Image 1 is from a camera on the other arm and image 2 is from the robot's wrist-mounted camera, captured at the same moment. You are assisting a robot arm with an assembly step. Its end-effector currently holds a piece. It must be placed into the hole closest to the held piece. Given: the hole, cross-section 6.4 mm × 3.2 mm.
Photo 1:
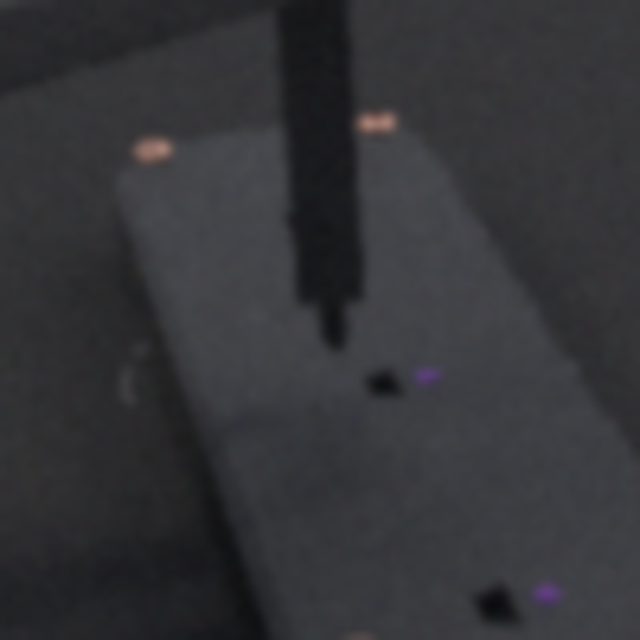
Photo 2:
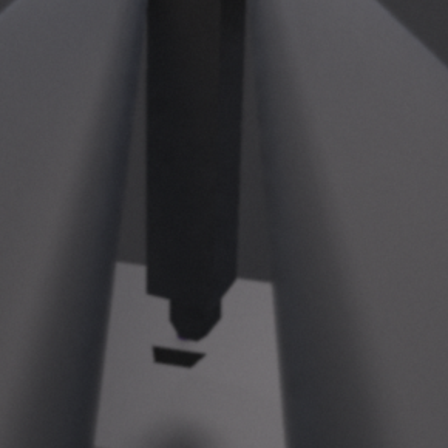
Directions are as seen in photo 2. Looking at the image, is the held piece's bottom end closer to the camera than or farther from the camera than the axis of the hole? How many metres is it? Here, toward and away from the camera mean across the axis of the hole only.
closer, 0.0056 m
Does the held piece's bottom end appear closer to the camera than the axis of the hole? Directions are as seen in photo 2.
yes
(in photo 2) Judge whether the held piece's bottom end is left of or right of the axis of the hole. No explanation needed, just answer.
right
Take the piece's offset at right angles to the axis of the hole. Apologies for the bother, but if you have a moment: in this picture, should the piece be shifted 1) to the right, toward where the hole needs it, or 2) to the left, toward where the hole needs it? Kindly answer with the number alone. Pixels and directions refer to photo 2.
2
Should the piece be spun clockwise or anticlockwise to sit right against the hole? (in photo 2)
anticlockwise
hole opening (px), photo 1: (383, 384)
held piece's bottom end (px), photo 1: (334, 344)
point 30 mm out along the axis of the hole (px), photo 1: (366, 96)
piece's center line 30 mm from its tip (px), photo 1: (314, 45)
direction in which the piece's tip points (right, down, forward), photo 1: [0.02, 0.89, 0.45]
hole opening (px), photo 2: (176, 357)
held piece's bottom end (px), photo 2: (190, 336)
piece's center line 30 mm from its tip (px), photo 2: (195, 68)
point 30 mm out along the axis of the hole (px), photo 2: (179, 108)
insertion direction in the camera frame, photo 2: [-0.01, 0.90, 0.43]
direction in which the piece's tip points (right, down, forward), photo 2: [-0.01, 0.90, 0.43]
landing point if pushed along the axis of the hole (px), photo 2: (189, 387)
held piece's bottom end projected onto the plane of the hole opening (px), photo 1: (338, 405)
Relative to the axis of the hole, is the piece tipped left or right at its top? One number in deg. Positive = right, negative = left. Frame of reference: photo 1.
0.0
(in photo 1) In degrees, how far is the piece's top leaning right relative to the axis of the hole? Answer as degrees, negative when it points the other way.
0.0
